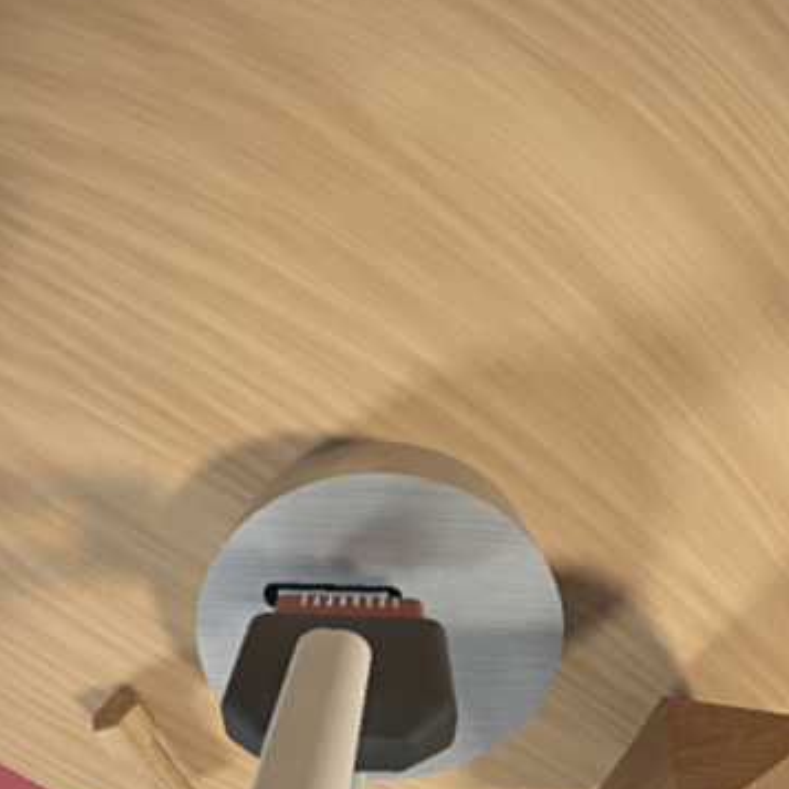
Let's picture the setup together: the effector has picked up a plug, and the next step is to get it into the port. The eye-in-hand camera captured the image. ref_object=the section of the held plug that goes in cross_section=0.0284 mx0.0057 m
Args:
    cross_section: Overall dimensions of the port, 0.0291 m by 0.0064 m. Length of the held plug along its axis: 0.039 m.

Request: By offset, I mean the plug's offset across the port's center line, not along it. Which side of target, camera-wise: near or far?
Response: Near.

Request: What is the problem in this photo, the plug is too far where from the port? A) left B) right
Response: B

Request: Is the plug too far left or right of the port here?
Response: right
